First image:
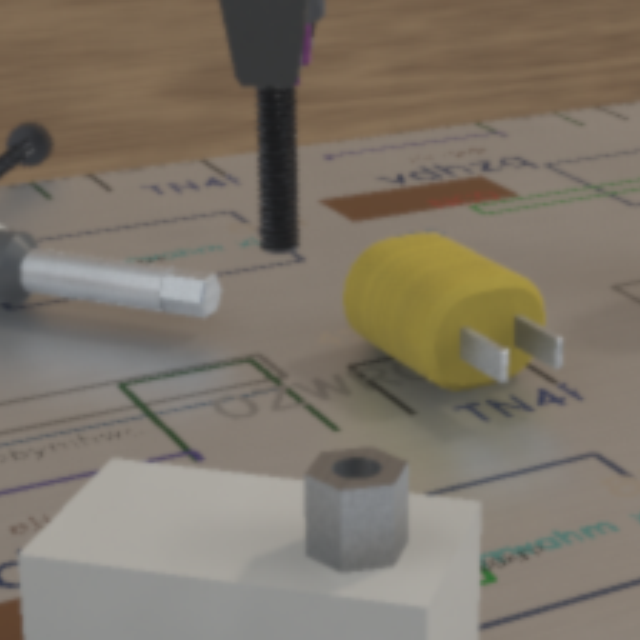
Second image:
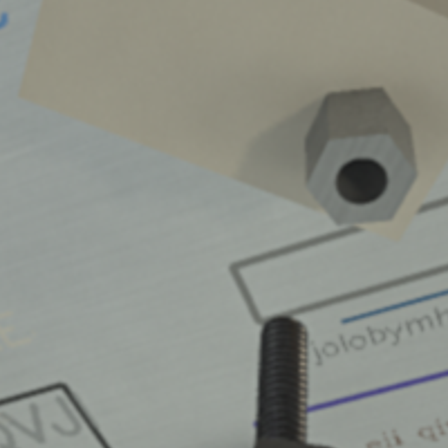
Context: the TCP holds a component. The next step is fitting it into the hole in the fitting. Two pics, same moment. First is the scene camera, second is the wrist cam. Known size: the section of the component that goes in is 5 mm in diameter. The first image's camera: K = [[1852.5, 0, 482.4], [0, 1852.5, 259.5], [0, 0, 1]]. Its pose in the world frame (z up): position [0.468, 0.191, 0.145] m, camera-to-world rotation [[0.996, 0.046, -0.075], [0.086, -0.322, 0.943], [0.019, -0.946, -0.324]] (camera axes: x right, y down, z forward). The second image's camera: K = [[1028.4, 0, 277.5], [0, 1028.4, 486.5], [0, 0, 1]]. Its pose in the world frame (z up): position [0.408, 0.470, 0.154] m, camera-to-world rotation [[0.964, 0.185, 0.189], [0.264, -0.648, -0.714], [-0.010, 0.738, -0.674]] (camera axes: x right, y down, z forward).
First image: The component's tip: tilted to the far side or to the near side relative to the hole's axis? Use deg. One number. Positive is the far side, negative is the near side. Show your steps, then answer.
Tip at (279, 247)
10 mm back along its center line: (277, 170)
If it were straight, that would be at (278, 169)
The difference has a component of 1.4 px to the near side
At about 2.3 px/mm, that's 1.4 / 2.3 = 0.6 mm
Its tail end leans asin(0.6 / 10) = 3° that way, so its tip points to the far side
So: 3
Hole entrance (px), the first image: (356, 468)
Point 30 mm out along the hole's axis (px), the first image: (356, 247)
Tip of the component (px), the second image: (283, 332)
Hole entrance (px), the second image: (361, 181)
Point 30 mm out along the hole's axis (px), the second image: (374, 338)
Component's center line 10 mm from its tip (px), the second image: (282, 403)
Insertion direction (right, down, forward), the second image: [0.01, -0.74, 0.67]
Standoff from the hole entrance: 30.2 mm
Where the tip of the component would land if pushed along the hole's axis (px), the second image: (285, 175)
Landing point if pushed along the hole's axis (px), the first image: (283, 469)
